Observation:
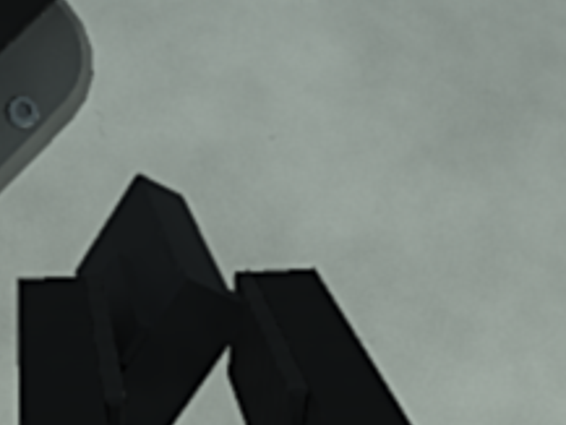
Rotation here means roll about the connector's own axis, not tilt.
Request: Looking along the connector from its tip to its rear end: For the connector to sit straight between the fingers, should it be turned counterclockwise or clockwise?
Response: Clockwise
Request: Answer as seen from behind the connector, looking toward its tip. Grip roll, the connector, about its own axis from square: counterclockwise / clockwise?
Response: Clockwise
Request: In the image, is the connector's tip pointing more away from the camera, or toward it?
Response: Away
